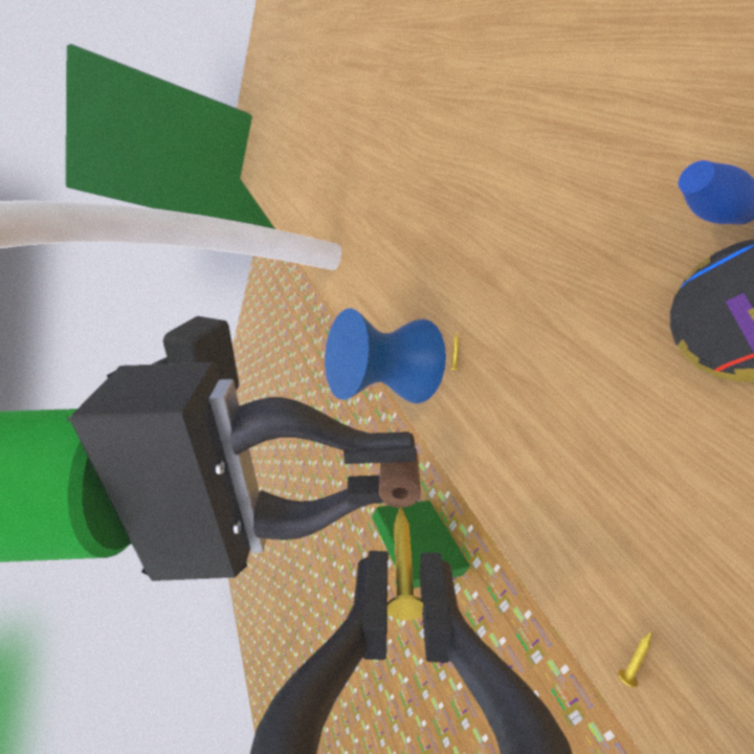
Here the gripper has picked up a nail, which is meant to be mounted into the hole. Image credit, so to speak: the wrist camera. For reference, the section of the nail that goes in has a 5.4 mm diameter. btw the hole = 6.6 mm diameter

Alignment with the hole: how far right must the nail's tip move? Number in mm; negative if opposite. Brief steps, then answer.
Tip at (400, 508), hole at (399, 493)
Gap along the axis ≈ 10.1 mm
Pushed straight in, it lands at (400, 488)
Its miss has a component of 0.2 px right
Scale that way ≈ 2.5 px/mm
Offset = 0.2 / 2.5 = 0.1 mm
So: -0.1
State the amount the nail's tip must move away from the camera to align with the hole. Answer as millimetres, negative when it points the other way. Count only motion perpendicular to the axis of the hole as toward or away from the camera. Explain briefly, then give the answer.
Tip at (400, 508), hole at (399, 493)
Gap along the axis ≈ 10.1 mm
Pushed straight in, it lands at (400, 488)
Its miss has a component of 5.2 px toward the camera
Scale that way ≈ 1.8 px/mm
Offset = 5.2 / 1.8 = 2.9 mm
So: 2.9
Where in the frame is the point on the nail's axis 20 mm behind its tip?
(403, 554)
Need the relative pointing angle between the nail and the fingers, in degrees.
13
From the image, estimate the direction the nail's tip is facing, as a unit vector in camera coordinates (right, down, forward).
[0.00, -0.52, 0.85]
